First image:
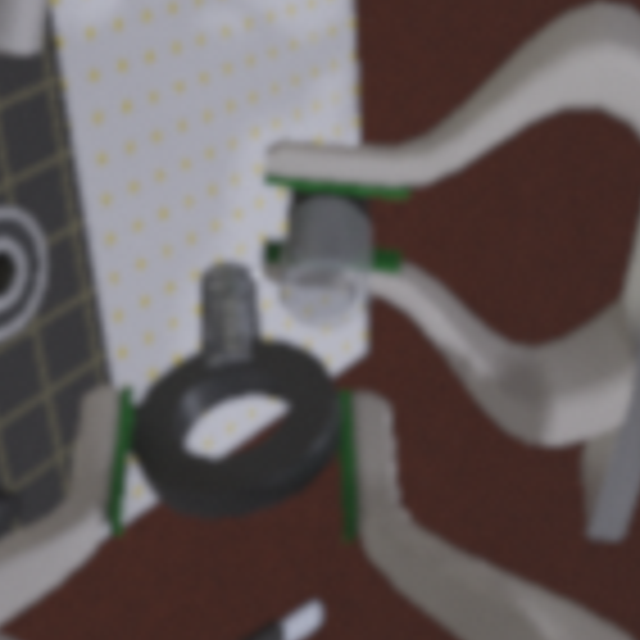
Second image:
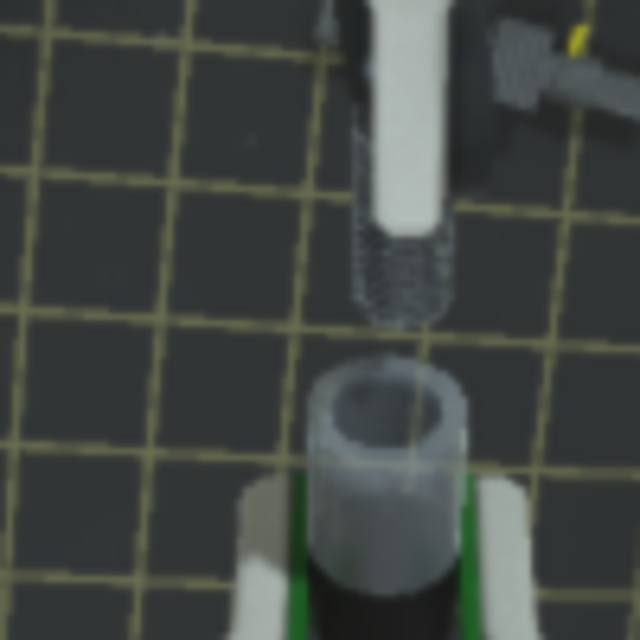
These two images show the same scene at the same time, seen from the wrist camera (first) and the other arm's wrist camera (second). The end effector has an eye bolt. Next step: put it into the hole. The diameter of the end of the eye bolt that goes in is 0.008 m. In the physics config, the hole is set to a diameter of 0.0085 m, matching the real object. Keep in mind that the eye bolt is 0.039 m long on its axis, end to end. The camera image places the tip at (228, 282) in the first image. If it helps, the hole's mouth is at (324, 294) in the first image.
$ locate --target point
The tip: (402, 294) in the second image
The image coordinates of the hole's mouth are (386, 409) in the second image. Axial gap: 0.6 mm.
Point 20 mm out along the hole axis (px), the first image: (318, 395)
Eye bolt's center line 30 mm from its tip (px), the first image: (237, 443)
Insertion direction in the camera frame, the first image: [0.10, -0.56, 0.82]
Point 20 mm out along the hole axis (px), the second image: (390, 195)
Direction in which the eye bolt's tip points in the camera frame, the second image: [0.00, 0.70, 0.72]
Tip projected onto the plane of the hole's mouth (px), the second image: (402, 299)
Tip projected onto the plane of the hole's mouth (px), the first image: (228, 280)
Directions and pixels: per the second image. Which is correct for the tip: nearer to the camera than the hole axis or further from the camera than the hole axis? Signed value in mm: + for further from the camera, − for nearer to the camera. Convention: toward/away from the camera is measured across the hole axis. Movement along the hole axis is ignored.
13
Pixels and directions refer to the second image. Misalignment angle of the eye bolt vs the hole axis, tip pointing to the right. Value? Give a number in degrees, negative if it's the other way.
1
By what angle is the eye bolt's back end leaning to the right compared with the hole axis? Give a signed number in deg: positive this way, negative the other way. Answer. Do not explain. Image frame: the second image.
-1
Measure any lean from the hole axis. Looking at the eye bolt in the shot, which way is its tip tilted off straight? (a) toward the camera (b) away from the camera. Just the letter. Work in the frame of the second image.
b
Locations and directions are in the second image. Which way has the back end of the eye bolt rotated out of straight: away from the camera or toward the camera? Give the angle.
Toward the camera, 7°
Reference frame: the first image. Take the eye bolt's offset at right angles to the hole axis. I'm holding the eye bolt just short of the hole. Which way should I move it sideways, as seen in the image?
Right.
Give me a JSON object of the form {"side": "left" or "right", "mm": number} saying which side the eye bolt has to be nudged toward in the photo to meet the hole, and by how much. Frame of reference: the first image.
{"side": "right", "mm": 13}
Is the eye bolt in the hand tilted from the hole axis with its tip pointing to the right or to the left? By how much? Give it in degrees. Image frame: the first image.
Left, 7°
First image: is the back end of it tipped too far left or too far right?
right
